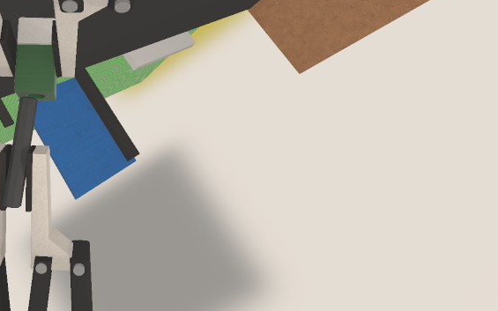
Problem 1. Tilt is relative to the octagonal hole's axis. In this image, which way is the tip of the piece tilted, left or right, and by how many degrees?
Right, 6 degrees
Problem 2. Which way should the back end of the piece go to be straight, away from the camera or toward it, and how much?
Toward the camera, 8 degrees.
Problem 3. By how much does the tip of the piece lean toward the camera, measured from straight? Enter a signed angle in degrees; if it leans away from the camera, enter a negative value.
8°
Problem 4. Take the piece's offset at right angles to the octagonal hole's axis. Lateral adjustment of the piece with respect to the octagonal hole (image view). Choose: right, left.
Right
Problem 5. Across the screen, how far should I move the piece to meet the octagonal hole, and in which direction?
3 mm to the right
